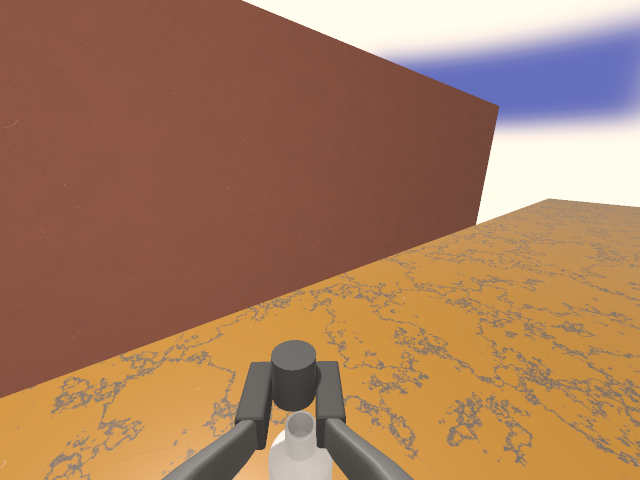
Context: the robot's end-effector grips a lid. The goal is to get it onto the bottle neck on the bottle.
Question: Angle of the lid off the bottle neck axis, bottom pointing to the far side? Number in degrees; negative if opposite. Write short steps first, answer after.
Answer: Bottom at [294, 393]
10 mm back along its center line: [293, 371]
If it were straight, that would be at [293, 372]
The difference has a component of 0.9 px to the far side
At about 2.08 px/mm, that's 0.9 / 2.08 = 0.4 mm
Its tail end leans asin(0.4 / 10) = 2° that way, so its bottom points to the near side
Answer: -2
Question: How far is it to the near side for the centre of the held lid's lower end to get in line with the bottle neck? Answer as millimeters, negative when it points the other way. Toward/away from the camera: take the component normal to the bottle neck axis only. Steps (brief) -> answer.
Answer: Bottom at [294, 393], bottle neck at [300, 424]
Gap along the axis ≈ 12.6 mm
Pushed straight on, it lands at [294, 418]
Its miss has a component of 6.3 px to the far side
Scale that way ≈ 2.42 px/mm
Offset = 6.3 / 2.42 = 2.6 mm
Answer: 2.6
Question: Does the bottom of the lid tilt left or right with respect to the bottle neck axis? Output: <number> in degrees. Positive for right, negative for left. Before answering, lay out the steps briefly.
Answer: Bottom at [294, 393]
10 mm back along its center line: [293, 371]
If it were straight, that would be at [293, 372]
The difference has a component of 0.2 px right
At about 2.72 px/mm, that's 0.2 / 2.72 = 0.1 mm
Its tail end leans asin(0.1 / 10) = 1° that way, so its bottom points left
Answer: -1
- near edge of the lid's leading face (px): [293, 412]
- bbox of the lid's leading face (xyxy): [272, 377, 315, 412]
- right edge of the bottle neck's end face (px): [316, 423]
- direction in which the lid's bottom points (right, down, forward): [-0.02, 0.97, 0.25]
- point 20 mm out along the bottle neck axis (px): [300, 383]
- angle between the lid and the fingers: 92°
